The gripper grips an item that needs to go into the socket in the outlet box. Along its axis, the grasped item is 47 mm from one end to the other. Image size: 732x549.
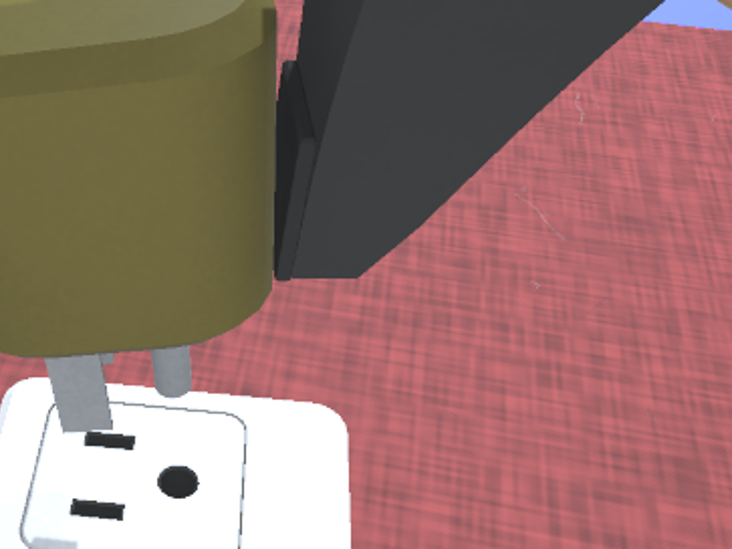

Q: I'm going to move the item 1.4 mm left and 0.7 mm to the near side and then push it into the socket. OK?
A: No. That move goes the wrong way. Tilt the item's top 6 degrees right and 6 degrees to the near side, pivoting on its leading end. Twist it 7 degrees clockwise, as seen from its top. Shift the item 1.4 mm right and 0.7 mm to the near side. Then push it straight in.
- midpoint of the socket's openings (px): [138, 477]
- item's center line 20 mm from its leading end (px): [109, 261]
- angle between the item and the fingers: 9 degrees
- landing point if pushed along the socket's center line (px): [128, 473]
